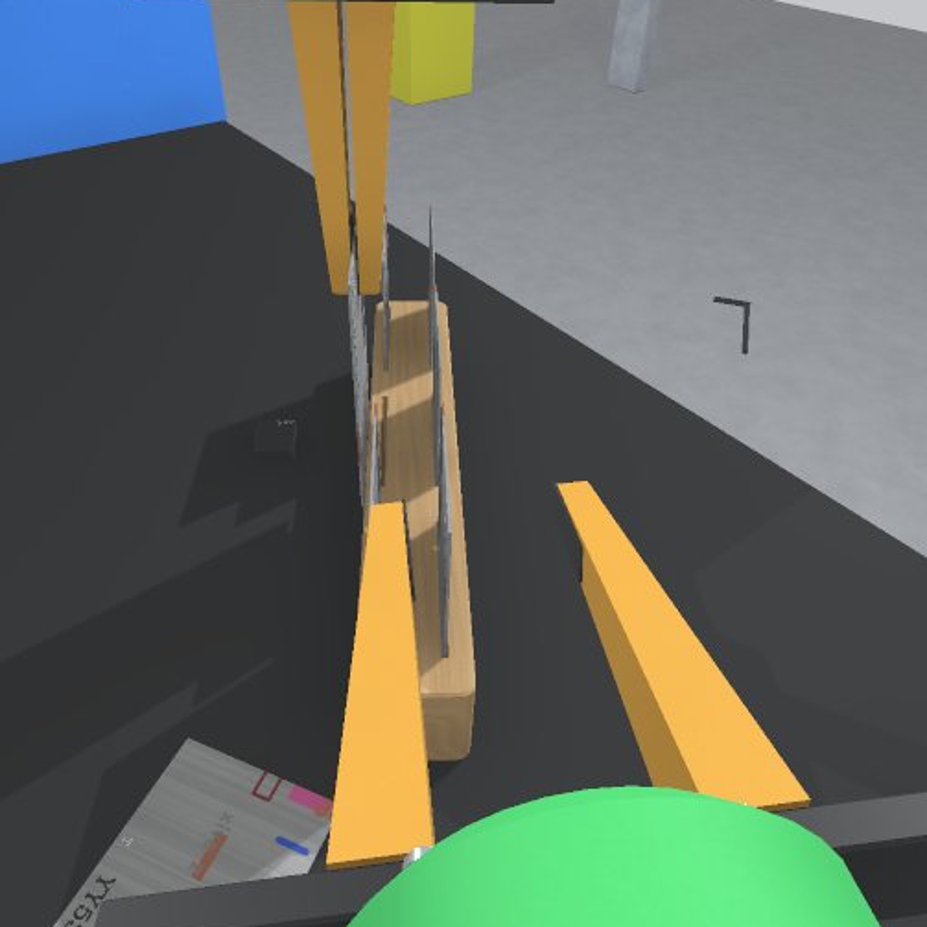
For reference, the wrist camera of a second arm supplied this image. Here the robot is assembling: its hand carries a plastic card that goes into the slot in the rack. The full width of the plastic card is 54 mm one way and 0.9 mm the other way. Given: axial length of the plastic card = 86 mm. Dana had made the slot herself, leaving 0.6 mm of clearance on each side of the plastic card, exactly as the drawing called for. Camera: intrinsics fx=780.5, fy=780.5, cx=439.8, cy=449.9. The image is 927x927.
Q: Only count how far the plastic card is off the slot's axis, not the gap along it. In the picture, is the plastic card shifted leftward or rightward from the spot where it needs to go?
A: It's shifted leftward.
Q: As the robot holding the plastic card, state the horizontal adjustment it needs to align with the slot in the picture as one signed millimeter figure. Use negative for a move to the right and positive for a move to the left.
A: -7 mm
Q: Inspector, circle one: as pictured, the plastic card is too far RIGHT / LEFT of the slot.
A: Left
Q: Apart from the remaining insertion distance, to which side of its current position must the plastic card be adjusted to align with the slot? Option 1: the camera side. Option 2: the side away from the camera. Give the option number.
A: 2
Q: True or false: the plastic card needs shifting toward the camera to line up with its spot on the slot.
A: False
